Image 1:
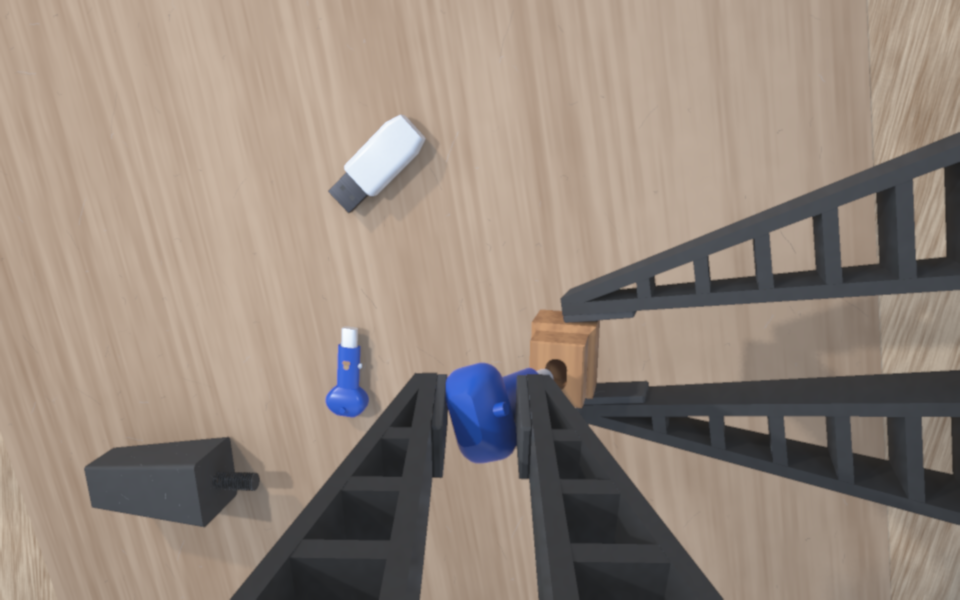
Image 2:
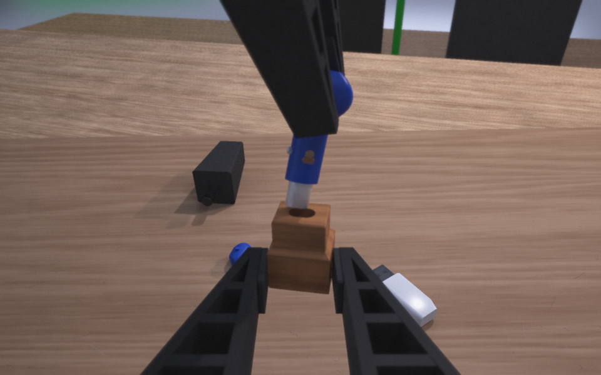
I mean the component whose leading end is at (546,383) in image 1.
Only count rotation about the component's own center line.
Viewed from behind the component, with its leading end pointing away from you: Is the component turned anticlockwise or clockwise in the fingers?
Anticlockwise

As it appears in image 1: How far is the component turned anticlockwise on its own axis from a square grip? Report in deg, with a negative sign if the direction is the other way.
+18

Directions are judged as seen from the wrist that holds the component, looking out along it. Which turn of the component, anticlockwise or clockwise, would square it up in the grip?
Clockwise

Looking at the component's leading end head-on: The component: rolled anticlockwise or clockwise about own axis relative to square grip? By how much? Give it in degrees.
Clockwise, 18°
